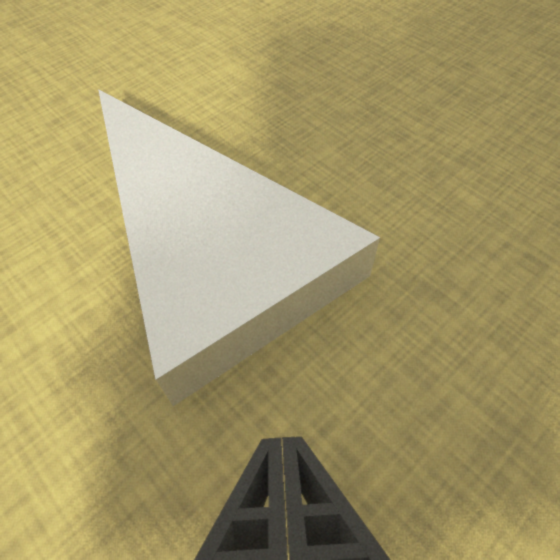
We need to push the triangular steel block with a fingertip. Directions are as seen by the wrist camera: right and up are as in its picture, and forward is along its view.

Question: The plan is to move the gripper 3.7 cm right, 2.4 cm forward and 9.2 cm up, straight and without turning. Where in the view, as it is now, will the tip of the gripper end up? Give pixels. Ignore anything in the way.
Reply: (413, 92)

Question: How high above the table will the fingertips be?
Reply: 4.1 cm

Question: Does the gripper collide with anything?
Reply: No.

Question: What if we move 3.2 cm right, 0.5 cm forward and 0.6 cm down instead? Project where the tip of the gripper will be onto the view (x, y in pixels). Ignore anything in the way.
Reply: (419, 474)

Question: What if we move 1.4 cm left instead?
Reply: (219, 456)

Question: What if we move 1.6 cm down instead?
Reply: (282, 526)

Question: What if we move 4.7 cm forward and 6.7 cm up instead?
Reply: (281, 197)
